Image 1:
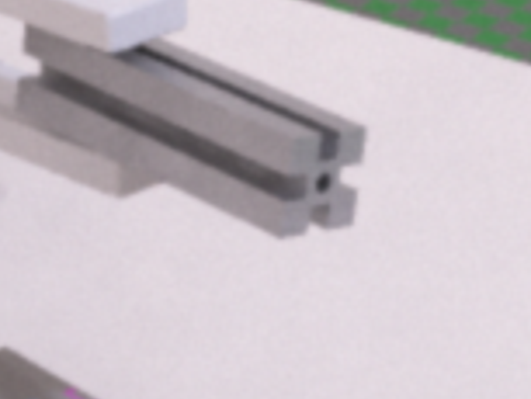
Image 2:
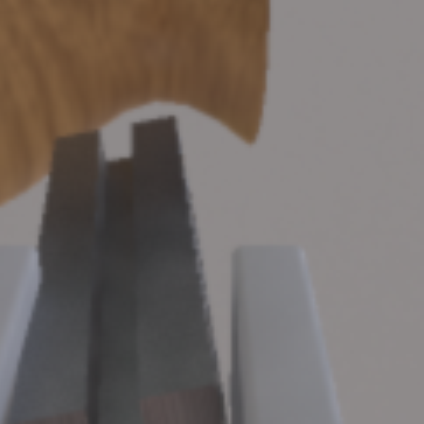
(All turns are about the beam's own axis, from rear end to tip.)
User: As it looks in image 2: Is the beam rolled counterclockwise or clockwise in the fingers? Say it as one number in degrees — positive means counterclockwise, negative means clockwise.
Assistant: +10.2
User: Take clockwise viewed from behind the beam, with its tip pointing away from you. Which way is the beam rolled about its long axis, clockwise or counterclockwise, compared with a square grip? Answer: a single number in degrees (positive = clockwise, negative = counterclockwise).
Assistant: -10.2
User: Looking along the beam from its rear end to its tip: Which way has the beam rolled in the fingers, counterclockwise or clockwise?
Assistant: Counterclockwise
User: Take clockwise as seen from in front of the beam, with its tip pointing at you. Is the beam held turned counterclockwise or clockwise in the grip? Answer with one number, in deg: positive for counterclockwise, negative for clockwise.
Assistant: -10.2
